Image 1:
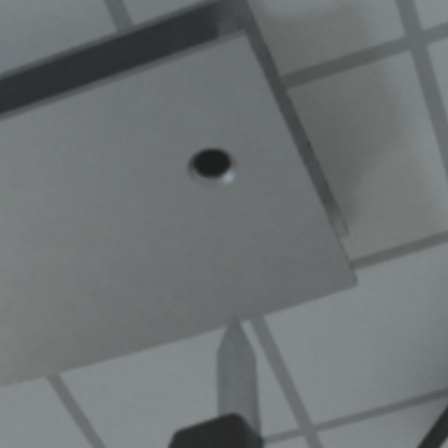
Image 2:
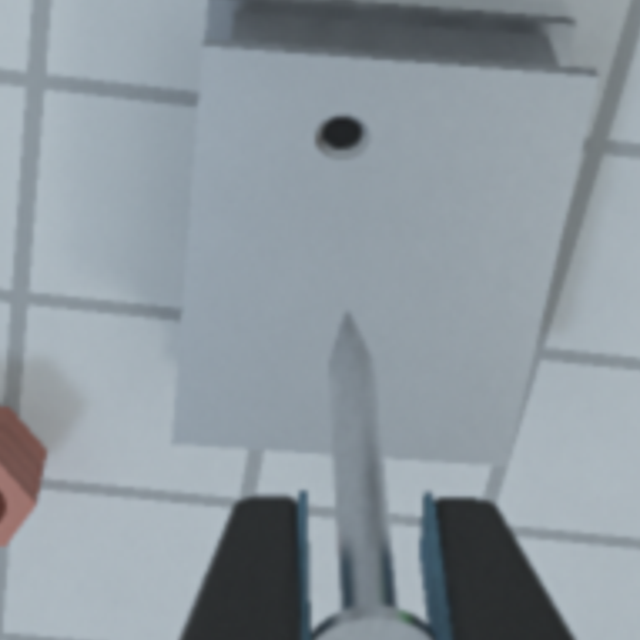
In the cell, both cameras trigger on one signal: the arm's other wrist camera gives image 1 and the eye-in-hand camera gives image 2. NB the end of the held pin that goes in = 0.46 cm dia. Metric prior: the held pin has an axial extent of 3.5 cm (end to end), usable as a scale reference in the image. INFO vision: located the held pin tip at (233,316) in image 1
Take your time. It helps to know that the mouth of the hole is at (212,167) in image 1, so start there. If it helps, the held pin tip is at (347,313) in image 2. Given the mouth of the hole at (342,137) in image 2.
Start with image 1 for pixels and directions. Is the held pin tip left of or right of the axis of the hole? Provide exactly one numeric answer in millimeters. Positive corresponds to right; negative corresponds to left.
2
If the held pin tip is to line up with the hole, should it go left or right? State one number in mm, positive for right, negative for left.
-2
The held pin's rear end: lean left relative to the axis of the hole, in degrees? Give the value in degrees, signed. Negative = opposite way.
0
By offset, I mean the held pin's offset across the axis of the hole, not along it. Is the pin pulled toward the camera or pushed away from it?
pulled
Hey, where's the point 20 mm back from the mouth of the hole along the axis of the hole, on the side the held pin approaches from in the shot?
(216,261)
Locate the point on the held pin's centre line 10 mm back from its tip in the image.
(236,377)
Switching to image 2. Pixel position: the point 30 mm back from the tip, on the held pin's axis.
(368,595)
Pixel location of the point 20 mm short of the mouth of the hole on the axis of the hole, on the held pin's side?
(351,248)
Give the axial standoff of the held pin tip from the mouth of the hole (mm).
32 mm
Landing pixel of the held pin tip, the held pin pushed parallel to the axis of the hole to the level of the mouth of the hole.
(333,122)
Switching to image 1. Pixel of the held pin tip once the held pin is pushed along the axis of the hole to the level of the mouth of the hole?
(224,155)
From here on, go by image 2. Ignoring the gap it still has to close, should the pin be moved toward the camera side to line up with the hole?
No
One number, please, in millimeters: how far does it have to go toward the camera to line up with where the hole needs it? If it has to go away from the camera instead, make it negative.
-2 mm
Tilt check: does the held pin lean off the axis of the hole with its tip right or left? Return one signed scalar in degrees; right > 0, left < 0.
0
